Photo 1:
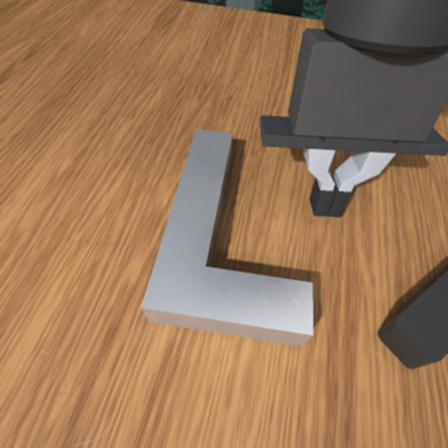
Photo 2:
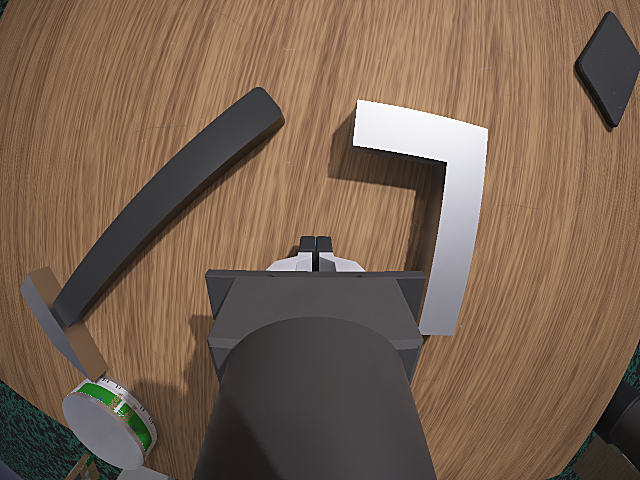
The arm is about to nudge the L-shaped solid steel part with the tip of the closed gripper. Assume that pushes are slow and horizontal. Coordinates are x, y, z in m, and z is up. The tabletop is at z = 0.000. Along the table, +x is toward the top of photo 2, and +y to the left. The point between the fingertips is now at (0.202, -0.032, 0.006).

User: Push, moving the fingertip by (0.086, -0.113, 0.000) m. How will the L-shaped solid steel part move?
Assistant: It slides, and turns clockwise by about 40° (seen from above).
